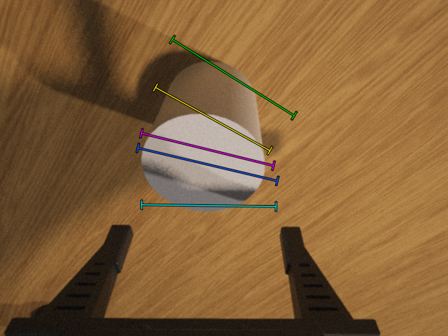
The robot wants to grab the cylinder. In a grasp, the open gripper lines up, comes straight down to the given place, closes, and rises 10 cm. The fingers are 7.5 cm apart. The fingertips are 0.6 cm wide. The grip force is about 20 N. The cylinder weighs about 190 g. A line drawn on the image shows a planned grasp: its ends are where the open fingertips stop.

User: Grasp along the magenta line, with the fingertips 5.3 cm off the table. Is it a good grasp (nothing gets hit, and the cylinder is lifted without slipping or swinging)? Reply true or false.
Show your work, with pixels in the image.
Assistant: Open fingertips: [141, 133] and [273, 165]
Way in: clear.
The fingers overlap it by 1.8 cm from their tips.
Width at the pads: 6.0 cm
Once gripped, the pads press on it head-on.
Weight: about 190 g
Center of mass: [208, 132], 0.1 cm horizontally from the middle of where it's gripped
The pads can hold that.
Answer: true
